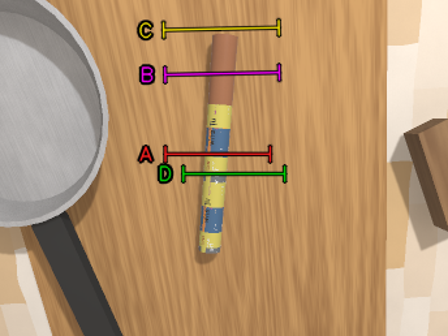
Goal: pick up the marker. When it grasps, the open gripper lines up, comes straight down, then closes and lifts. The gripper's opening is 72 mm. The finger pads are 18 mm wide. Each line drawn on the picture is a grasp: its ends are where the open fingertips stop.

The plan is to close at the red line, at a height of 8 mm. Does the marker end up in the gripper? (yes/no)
yes
